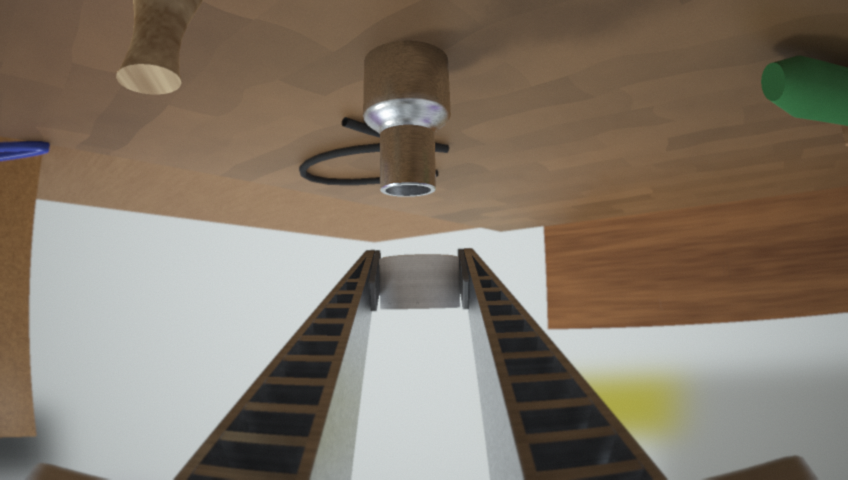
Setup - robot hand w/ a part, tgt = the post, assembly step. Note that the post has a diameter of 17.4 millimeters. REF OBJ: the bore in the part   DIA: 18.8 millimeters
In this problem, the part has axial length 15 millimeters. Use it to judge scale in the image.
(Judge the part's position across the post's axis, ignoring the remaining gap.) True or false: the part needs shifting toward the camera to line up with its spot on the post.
False
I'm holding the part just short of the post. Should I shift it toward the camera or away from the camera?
I should shift it away from the camera.
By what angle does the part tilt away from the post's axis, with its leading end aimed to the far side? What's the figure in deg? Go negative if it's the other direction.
0.0
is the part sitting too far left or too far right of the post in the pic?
too far right
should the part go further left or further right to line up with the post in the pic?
further left
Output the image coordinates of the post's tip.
(408, 190)
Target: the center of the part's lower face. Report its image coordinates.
(419, 258)
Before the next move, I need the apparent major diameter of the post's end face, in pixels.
56
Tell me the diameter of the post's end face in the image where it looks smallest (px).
13
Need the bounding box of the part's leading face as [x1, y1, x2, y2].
[379, 253, 458, 261]
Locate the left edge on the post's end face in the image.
(380, 191)
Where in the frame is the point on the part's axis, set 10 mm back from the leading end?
(419, 291)
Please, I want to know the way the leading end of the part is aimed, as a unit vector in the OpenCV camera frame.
[-0.02, -0.99, 0.14]
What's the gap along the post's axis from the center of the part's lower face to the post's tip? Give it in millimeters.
21.5 mm
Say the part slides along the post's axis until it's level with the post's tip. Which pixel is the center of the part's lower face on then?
(417, 187)
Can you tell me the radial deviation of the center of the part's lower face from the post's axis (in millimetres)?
4.5
